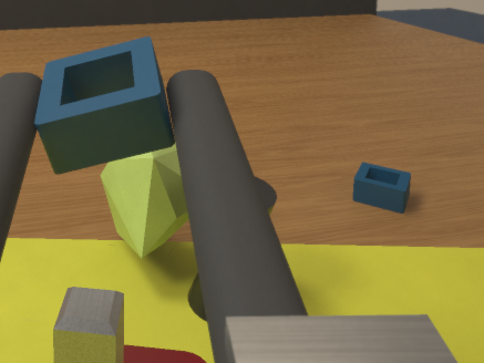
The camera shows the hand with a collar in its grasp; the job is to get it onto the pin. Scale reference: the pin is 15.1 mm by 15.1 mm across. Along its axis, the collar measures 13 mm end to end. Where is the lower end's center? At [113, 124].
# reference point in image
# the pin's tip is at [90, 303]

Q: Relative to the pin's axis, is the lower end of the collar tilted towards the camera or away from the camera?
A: Away
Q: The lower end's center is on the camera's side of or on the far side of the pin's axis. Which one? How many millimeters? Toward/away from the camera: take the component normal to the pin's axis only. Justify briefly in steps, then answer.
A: Lower end at [113, 124], pin at [90, 303]
Gap along the axis ≈ 47.4 mm
Pushed straight on, it lands at [112, 309]
Its miss has a component of 7.0 px towards the camera
Scale that way ≈ 2.8 px/mm
Offset = 7.0 / 2.8 = 2.5 mm
Answer: 2.5 mm to the camera's side
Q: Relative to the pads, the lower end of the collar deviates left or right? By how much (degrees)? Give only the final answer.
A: 14° right
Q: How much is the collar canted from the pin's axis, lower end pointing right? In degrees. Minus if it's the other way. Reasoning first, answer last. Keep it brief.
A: Lower end at [113, 124]
10 mm back along its center line: [101, 89]
If it were straight, that would be at [113, 83]
The difference has a component of 12.0 px left
At about 4.36 px/mm, that's 12.0 / 4.36 = 2.8 mm
Its upper end leans asin(2.8 / 10) = 16° that way, so its lower end points right
Answer: 16
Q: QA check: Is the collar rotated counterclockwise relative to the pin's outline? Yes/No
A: Yes
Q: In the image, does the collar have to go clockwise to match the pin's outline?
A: Yes.
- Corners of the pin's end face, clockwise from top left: [73, 286], [115, 290], [108, 321], [63, 316]
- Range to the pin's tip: 16.0 cm
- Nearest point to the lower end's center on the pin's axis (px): [89, 120]
